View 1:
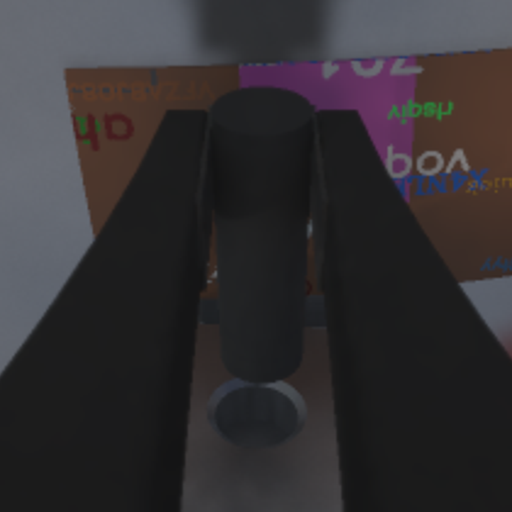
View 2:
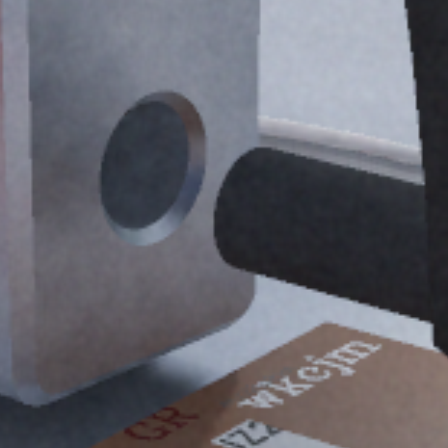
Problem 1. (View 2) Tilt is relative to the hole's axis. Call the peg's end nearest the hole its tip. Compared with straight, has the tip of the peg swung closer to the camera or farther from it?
closer

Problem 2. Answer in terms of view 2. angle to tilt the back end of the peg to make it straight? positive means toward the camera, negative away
+2°

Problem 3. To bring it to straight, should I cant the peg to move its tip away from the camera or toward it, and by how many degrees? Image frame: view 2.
Tip away from the camera, 2°

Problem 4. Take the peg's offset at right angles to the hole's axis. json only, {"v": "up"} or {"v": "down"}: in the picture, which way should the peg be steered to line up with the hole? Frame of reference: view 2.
{"v": "up"}
